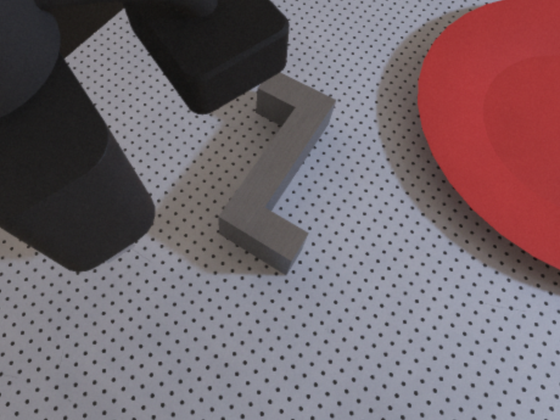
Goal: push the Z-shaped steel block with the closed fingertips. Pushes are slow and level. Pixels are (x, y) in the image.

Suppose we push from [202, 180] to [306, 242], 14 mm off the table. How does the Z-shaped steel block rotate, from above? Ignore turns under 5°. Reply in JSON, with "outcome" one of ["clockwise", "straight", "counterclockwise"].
{"outcome": "counterclockwise"}
